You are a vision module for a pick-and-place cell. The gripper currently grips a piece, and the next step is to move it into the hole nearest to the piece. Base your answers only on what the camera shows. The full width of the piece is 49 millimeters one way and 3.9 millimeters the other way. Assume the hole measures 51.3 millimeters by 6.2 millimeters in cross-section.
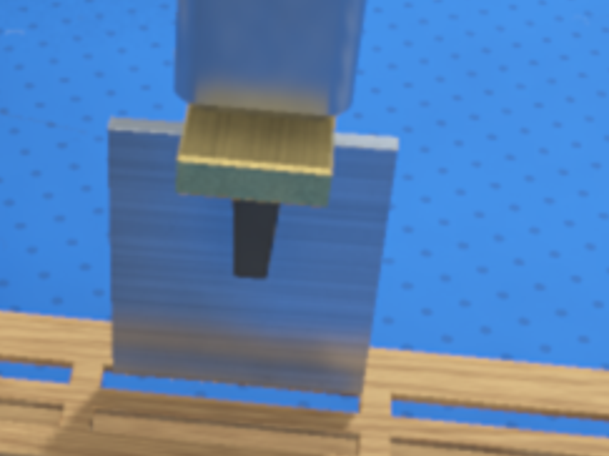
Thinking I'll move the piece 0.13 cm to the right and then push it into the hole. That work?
No. That move goes the wrong way. Tilt the piece's back end 2° toward the viewer, pivoting on its leading end. Move the piece 0.13 cm to the left. Then push it straight in.
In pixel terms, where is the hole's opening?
[230, 388]
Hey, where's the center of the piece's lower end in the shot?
[237, 378]
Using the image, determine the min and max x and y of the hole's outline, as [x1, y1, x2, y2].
[99, 365, 360, 411]
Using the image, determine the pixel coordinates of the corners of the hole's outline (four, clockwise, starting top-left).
[103, 365], [360, 390], [359, 411], [99, 386]
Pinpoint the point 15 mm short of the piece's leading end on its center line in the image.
[241, 316]
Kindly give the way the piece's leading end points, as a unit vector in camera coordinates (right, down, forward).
[-0.02, 0.68, 0.73]
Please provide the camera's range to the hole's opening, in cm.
28.1 cm
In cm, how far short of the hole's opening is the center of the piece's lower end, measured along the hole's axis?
0.26 cm
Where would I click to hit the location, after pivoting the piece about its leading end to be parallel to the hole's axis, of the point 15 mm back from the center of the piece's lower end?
[242, 318]
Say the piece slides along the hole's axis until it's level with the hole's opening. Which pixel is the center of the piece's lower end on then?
[236, 388]
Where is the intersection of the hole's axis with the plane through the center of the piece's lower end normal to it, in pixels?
[231, 378]
